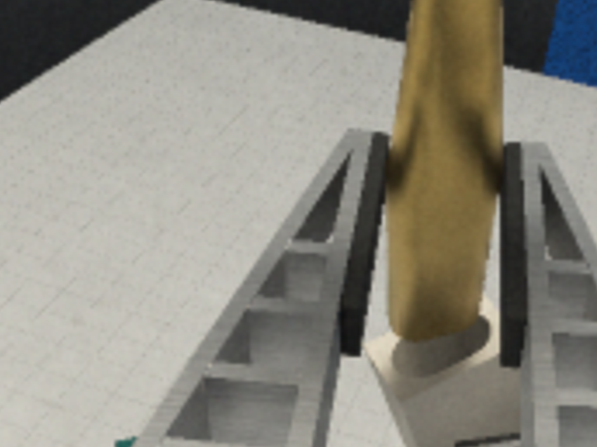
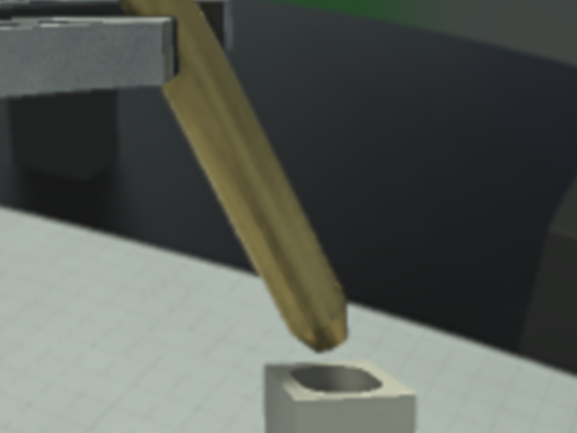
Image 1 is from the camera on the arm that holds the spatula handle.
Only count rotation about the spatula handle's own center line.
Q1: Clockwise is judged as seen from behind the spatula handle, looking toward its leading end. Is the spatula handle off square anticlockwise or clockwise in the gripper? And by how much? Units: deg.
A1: Anticlockwise, 21°
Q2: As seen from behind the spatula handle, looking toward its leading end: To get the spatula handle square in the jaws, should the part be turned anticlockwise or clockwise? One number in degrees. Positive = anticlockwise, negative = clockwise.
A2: -21
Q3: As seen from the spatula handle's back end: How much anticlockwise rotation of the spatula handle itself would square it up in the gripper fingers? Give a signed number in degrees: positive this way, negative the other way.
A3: -21
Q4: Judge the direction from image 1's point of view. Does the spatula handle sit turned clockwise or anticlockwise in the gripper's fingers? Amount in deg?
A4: Anticlockwise, 21°
